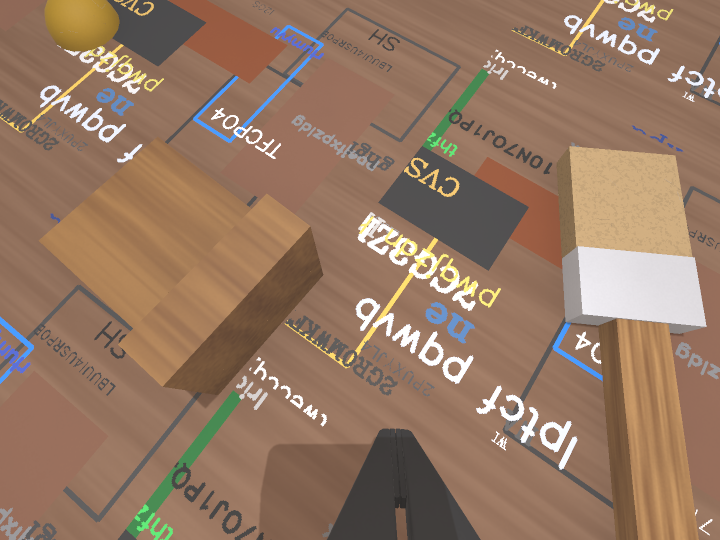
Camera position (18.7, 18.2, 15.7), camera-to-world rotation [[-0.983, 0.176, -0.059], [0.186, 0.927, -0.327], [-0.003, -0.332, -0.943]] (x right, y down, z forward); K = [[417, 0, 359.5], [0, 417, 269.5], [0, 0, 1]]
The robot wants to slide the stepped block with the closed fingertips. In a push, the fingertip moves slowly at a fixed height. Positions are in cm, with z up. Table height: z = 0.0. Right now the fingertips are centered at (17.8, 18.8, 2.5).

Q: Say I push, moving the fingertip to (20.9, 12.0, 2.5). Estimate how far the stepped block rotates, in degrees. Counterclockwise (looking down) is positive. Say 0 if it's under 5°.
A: 13

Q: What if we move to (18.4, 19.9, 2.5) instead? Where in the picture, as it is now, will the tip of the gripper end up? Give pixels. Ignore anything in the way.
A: (379, 477)

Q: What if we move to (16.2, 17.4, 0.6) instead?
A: (427, 379)

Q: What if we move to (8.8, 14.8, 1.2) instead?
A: (608, 267)

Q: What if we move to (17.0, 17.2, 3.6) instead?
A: (410, 369)

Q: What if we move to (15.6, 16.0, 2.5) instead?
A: (441, 326)
